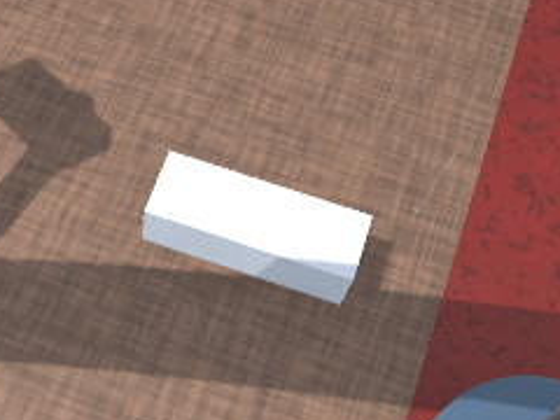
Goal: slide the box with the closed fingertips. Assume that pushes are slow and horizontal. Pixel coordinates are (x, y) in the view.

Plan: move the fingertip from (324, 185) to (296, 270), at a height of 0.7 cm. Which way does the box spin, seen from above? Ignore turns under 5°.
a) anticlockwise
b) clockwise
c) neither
b
